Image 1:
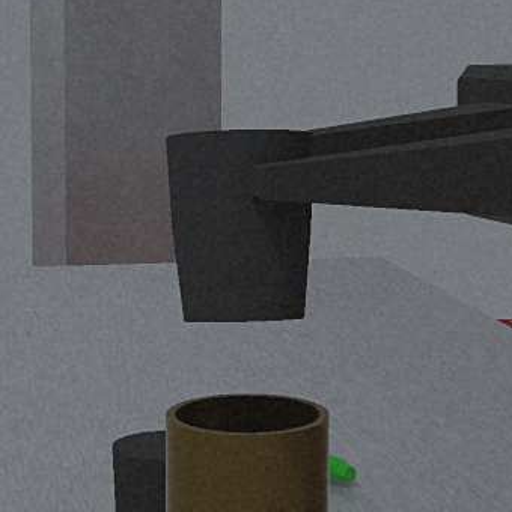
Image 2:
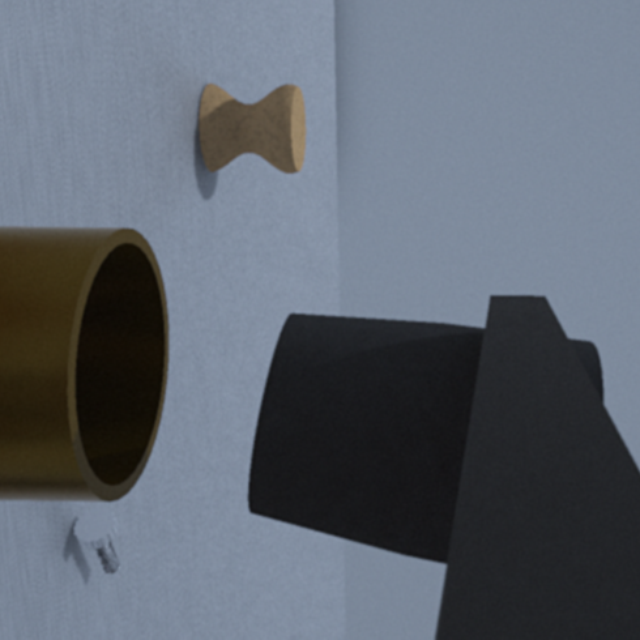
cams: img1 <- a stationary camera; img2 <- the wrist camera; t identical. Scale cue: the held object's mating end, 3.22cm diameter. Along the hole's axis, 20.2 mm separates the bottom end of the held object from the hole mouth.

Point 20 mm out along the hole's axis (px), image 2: (271, 363)

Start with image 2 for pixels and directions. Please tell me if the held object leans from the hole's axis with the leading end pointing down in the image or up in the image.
Up

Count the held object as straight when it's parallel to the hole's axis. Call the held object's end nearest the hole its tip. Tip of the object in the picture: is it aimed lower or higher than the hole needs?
higher
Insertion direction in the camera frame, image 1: [0.00, 1.00, 0.09]

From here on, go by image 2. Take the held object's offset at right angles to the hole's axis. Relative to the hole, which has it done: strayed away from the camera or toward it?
away

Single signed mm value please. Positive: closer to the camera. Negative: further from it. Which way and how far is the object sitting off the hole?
-2

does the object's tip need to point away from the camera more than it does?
yes

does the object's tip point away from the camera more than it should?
no
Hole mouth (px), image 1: (247, 413)
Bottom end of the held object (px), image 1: (244, 319)
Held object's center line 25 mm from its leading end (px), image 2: (449, 440)
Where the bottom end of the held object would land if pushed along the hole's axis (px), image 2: (128, 409)
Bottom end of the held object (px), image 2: (273, 411)
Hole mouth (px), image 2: (126, 362)
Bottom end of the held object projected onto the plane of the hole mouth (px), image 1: (244, 405)
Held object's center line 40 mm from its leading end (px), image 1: (239, 146)
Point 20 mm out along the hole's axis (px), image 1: (247, 326)

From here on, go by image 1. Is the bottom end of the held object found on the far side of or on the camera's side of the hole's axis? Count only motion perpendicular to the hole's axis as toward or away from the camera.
Far side
